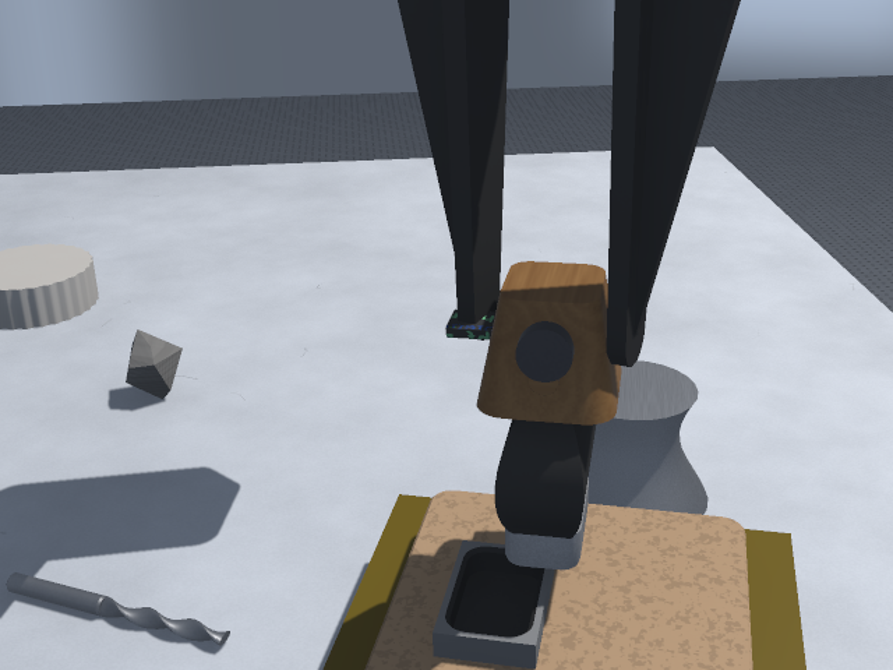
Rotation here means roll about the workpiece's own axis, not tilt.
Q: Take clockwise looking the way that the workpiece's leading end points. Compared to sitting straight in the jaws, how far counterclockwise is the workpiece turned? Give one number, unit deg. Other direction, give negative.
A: +16

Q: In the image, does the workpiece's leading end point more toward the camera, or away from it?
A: away

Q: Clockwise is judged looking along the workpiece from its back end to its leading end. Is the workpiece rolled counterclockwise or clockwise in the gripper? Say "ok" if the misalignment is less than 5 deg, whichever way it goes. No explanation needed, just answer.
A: counterclockwise

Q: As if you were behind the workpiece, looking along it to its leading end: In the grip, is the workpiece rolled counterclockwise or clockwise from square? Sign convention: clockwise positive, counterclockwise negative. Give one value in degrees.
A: -16
